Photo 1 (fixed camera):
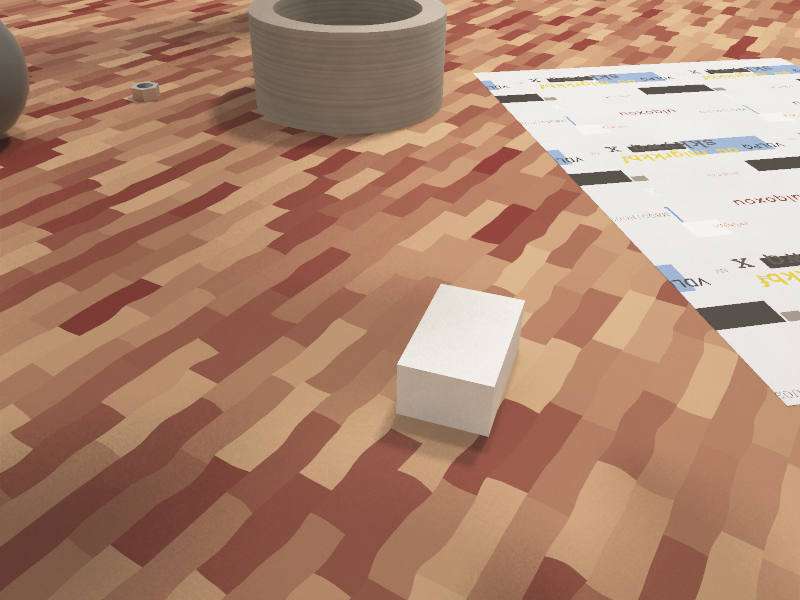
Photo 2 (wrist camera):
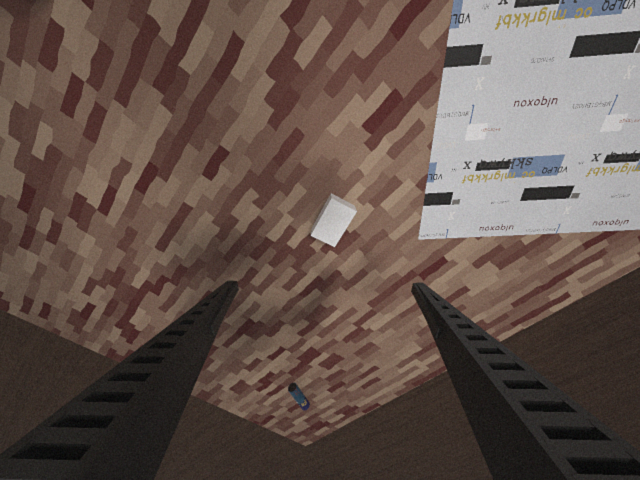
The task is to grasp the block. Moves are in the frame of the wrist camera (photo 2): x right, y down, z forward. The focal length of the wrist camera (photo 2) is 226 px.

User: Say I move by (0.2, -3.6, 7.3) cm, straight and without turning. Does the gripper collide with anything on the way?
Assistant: No

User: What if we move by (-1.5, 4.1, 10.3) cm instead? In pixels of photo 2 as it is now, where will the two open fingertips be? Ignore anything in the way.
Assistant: (260, 306) and (352, 307)

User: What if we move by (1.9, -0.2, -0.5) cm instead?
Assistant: (272, 283) and (453, 285)

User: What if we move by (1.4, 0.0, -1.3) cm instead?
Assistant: (259, 290) and (455, 292)

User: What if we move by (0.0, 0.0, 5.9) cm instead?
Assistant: (265, 270) and (381, 271)

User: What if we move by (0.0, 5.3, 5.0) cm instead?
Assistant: (262, 343) and (384, 345)

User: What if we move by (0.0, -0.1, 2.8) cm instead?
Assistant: (254, 274) and (393, 276)

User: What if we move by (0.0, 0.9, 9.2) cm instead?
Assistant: (274, 274) and (371, 275)
